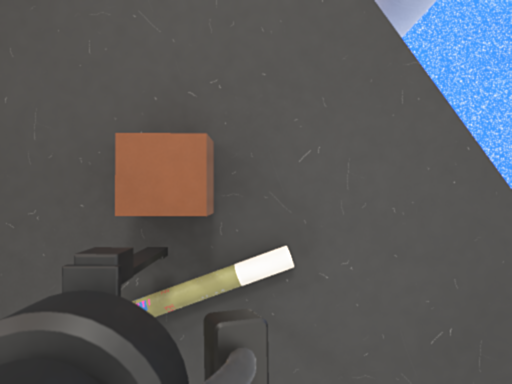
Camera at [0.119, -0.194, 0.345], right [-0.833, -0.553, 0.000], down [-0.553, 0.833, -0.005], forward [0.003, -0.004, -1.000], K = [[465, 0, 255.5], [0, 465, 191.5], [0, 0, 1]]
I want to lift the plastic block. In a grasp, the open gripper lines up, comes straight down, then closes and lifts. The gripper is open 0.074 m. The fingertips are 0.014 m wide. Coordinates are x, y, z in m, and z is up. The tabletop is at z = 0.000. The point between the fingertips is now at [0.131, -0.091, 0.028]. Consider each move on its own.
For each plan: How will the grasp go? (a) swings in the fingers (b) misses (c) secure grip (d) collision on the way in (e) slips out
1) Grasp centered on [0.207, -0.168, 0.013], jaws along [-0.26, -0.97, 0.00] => e
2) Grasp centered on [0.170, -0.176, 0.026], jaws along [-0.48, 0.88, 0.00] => c
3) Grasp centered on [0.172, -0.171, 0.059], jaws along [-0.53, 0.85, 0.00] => b
